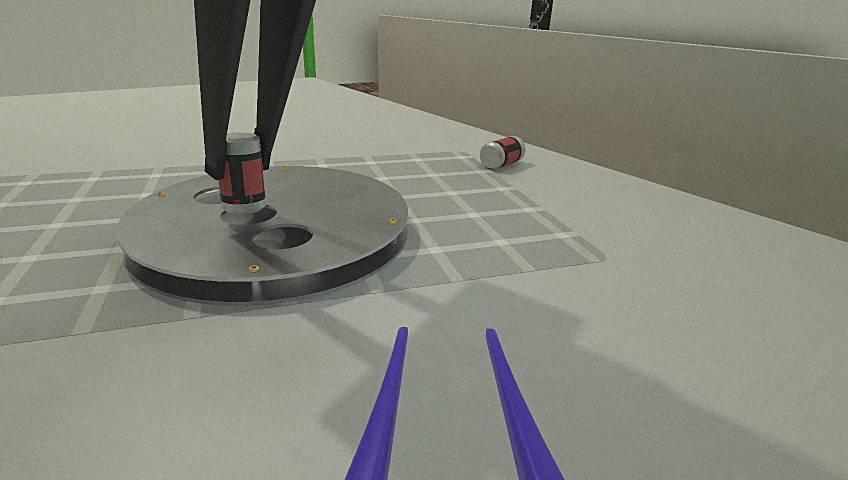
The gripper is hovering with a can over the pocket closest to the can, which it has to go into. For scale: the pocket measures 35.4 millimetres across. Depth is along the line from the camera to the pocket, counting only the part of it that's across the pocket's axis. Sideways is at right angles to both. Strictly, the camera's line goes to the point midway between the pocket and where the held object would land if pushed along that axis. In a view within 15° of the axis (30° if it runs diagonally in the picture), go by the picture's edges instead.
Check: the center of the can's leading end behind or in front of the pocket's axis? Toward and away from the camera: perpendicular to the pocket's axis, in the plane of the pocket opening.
In front
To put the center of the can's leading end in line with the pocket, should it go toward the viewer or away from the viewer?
Away
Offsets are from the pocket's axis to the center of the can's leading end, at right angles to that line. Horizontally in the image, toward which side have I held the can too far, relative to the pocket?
The left.
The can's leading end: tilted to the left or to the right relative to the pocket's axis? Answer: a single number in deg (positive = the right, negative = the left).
-1
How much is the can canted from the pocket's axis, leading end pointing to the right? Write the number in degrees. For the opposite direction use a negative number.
-1
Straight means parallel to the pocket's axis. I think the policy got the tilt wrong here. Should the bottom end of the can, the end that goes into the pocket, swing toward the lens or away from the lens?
away
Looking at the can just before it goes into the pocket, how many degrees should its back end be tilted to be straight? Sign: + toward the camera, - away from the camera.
+5°
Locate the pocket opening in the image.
(248, 213)
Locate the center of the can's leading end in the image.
(244, 208)
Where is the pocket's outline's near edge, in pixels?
(250, 224)
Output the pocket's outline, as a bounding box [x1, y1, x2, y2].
[220, 203, 276, 224]
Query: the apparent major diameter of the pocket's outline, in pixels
57 px
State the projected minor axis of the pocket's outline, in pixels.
21 px
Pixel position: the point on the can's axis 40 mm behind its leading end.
(237, 144)
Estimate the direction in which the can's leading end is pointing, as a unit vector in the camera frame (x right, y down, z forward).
[-0.03, 0.93, 0.36]
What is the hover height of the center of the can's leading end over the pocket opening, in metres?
0.008 m
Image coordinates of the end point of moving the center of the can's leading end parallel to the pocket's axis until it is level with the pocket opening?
(246, 220)
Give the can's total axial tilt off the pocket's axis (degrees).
5°
